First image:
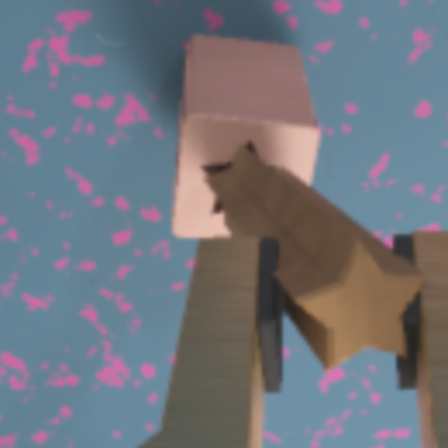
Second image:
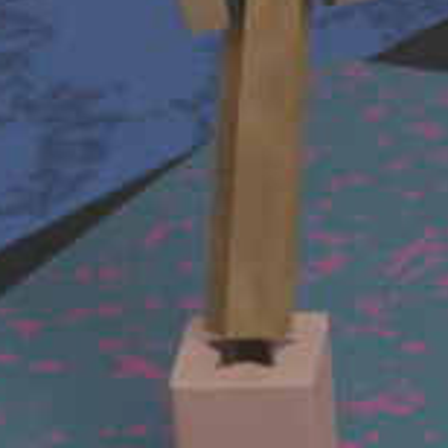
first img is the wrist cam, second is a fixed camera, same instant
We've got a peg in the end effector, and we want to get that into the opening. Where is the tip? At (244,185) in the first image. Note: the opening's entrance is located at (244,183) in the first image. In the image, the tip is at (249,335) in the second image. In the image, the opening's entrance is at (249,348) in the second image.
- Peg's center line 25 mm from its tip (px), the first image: (267,208)
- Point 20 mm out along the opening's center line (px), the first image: (247,230)
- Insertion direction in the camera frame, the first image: [-0.12, -0.51, 0.85]
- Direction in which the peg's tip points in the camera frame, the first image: [-0.26, -0.23, 0.94]
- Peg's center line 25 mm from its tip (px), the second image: (257,210)
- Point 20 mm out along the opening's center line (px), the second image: (241,257)
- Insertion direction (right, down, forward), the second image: [0.05, 0.96, 0.28]
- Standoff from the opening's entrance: 2.4 mm
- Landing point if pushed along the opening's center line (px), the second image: (250,346)
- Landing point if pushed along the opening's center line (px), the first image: (244,180)
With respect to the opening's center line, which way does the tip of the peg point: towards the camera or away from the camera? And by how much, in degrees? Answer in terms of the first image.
17 degrees away
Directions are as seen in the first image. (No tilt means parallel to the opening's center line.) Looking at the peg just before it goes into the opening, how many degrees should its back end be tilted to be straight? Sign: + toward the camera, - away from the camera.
-17°
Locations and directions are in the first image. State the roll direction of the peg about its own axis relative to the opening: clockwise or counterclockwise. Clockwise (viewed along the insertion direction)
Counterclockwise
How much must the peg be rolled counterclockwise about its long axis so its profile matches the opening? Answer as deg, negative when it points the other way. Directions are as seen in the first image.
-12
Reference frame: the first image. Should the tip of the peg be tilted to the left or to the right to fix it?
The tip should be tilted to the right.
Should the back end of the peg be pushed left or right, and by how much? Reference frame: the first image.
Left, 9°
